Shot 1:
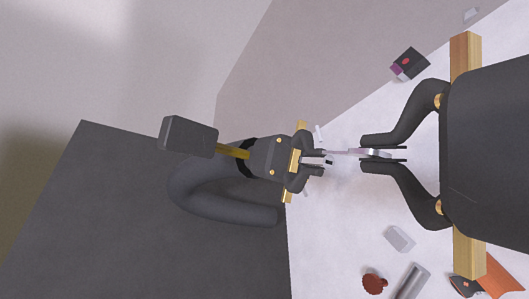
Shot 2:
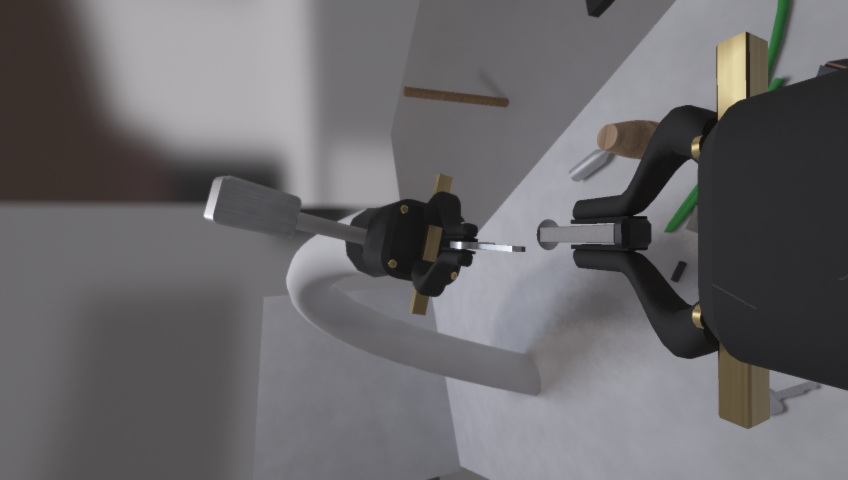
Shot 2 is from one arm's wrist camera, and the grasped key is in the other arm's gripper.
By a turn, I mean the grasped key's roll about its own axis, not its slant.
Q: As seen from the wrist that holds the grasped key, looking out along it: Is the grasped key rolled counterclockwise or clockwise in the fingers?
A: clockwise

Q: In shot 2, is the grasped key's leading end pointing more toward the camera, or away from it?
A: toward

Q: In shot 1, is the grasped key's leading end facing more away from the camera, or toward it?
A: away

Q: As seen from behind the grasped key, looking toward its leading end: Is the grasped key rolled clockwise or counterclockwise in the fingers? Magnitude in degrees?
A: clockwise, 12 deg

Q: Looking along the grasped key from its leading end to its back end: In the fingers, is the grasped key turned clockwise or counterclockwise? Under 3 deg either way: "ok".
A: counterclockwise

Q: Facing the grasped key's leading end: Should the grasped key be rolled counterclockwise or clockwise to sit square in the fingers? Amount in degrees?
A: clockwise, 12 deg
